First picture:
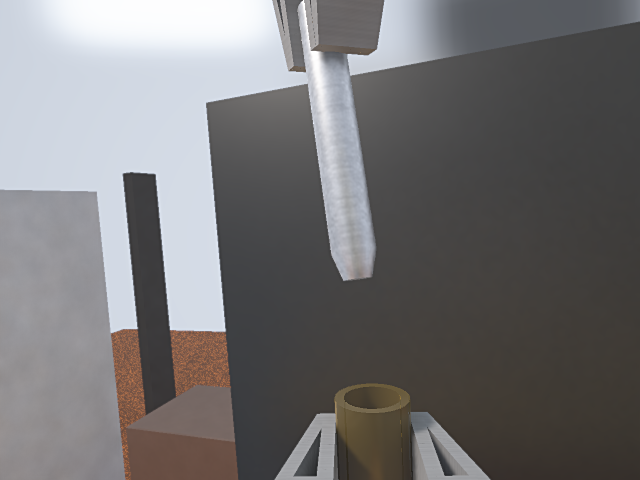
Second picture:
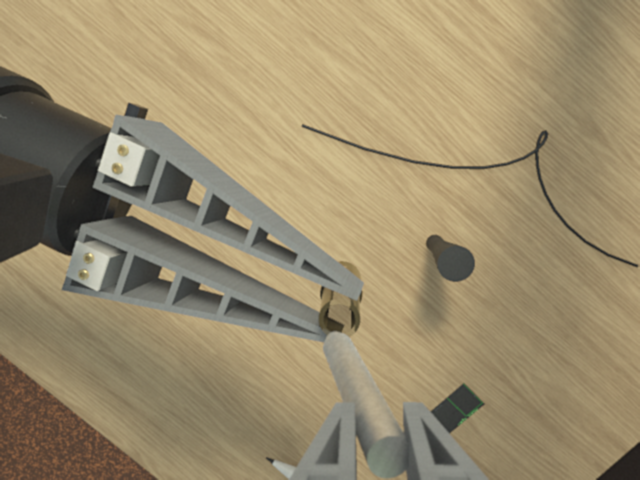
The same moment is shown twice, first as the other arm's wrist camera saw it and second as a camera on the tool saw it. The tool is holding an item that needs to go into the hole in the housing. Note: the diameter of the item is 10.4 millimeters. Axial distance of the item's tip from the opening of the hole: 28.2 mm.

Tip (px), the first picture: [357, 278]
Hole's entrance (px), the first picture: [372, 397]
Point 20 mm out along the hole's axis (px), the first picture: [368, 312]
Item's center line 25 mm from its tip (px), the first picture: [342, 172]
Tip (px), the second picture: [334, 340]
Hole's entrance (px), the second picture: [339, 319]
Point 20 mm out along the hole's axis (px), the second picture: [338, 338]
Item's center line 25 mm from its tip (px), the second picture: [349, 371]
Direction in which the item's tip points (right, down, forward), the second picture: [-0.14, -0.18, 0.97]
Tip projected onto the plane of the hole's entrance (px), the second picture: [337, 312]
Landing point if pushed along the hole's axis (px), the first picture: [362, 400]
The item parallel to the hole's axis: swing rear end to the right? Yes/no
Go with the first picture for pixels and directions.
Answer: Yes
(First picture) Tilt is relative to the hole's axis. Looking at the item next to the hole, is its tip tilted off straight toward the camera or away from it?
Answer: Its tip is tilted off toward the camera.
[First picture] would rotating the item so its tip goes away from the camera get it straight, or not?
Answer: yes
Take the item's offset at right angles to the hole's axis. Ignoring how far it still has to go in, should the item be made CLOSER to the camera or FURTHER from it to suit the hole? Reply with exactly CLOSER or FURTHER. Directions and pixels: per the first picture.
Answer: FURTHER
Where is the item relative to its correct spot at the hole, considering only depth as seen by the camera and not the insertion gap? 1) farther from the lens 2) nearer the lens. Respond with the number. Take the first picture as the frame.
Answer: 2
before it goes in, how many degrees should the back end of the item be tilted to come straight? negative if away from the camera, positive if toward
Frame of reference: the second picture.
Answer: -2°
